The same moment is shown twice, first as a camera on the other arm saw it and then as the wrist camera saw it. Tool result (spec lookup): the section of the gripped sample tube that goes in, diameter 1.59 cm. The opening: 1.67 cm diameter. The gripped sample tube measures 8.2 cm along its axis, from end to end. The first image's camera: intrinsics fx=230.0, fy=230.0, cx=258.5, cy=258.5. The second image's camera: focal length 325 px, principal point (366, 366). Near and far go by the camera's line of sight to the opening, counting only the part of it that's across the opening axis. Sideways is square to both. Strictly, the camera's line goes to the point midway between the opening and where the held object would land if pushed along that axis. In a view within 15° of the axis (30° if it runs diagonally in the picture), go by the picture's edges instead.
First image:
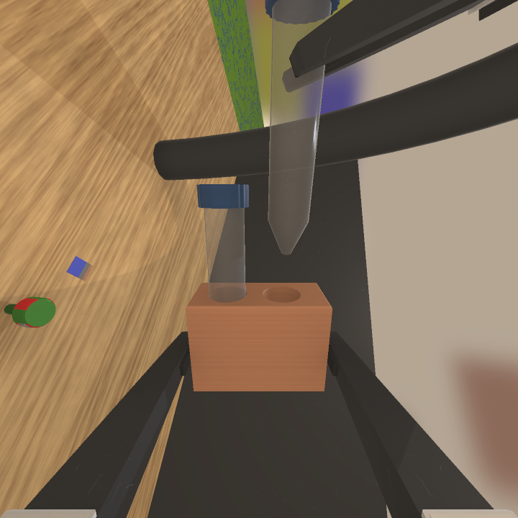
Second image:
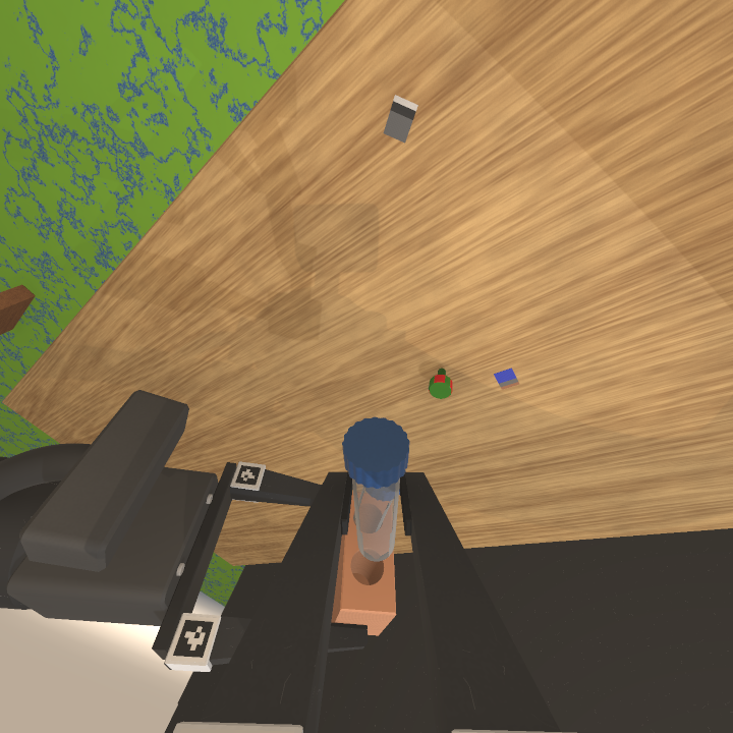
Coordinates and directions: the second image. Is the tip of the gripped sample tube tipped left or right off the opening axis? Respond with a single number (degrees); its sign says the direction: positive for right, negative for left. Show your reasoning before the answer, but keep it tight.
Tip at (376, 554)
50 mm back along its center line: (376, 498)
If it were straight, that would be at (403, 500)
The difference has a component of 25.2 px left
At about 2.88 px/mm, that's 25.2 / 2.88 = 8.8 mm
Its tail end leans asin(8.8 / 50) = 10° that way, so its tip points right
So: 10
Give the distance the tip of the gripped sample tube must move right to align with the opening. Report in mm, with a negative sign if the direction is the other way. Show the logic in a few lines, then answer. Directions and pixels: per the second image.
Tip at (376, 554), opening at (367, 565)
Gap along the axis ≈ 18.5 mm
Pushed straight in, it lands at (368, 569)
Its miss has a component of 2.7 px right
Scale that way ≈ 2.12 px/mm
Offset = 2.7 / 2.12 = 1.3 mm
So: -1.3
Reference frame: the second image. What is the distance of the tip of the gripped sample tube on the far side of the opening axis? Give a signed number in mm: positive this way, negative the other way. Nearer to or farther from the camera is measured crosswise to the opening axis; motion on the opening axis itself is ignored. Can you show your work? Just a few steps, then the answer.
The second image: tip at (376, 554), opening at (367, 565)
The first image: tip at (286, 252), opening at (281, 293)
Let g be the gap along the axis, d the offset away from the second image's camera, and s the offset to the right in the second image
s ≈ 1.3 mm
In the second image it looks 5.8 mm out along the axis: 0.36 g + 0.93 d - 0.01 s = 5.8
In the first image it looks 17.2 mm out along the axis: 0.91 g + 0.15 d + 0.39 s = 17.2
Solving: g = 18.5 mm, d = -0.9 mm
So: -0.9
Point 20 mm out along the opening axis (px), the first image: (282, 249)
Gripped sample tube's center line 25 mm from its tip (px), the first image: (289, 192)
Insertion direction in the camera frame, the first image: [0.00, 0.96, 0.28]
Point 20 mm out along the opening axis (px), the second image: (375, 549)
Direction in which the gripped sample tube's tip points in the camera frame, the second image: [0.02, 0.77, 0.64]
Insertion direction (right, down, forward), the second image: [-0.18, 0.75, 0.63]
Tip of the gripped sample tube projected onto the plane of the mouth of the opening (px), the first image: (284, 293)
